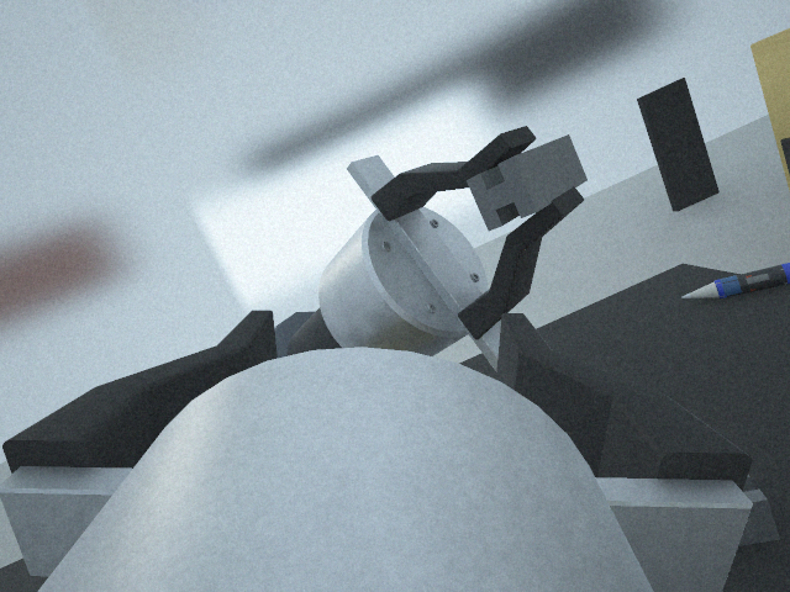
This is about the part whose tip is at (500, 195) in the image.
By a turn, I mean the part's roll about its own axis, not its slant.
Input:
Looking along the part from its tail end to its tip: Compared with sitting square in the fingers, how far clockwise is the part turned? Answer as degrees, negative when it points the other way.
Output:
-15
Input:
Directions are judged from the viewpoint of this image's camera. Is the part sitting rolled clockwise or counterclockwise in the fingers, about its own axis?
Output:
clockwise
